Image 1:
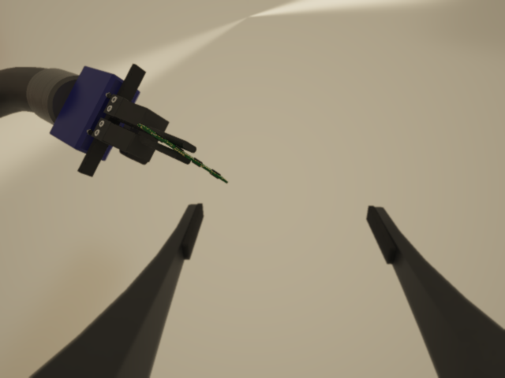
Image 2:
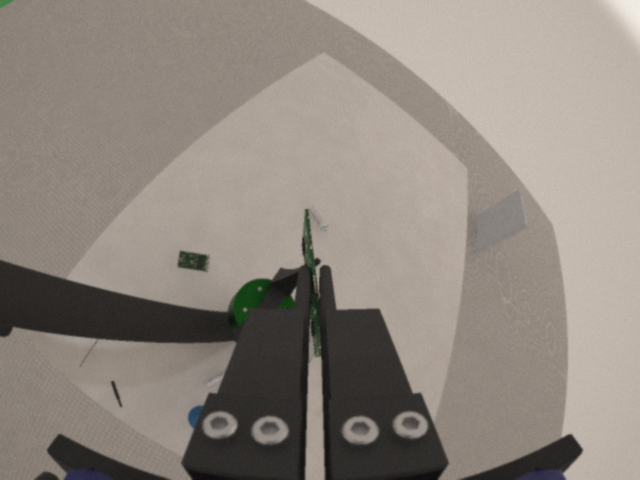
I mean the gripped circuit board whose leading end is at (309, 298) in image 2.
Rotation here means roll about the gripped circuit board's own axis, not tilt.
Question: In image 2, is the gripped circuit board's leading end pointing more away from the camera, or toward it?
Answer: Away
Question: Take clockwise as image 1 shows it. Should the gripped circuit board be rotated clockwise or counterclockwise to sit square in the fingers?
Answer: Counterclockwise
